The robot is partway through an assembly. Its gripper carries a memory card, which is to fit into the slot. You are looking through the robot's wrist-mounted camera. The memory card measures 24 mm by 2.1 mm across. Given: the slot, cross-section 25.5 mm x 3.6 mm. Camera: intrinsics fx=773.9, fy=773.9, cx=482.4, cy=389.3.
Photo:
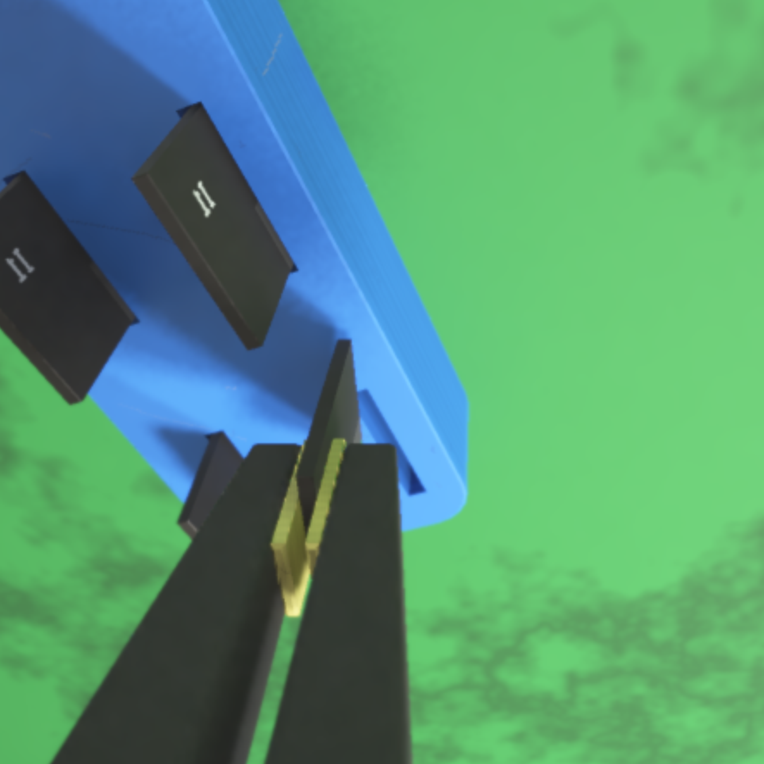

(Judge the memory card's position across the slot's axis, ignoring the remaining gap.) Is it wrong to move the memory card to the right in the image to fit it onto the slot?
No
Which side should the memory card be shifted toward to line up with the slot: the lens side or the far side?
the far side
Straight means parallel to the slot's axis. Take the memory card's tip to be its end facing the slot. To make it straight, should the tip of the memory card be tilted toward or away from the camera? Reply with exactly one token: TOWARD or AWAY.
TOWARD
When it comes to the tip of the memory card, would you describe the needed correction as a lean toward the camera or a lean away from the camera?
Toward
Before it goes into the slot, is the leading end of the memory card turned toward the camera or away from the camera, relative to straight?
away
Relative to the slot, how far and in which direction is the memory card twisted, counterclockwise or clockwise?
It's twisted 20° clockwise.
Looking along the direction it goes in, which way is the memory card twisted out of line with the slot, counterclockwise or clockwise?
It's twisted 20° clockwise out of line.
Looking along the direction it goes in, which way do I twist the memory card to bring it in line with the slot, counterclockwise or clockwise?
Twist it 20° counterclockwise.
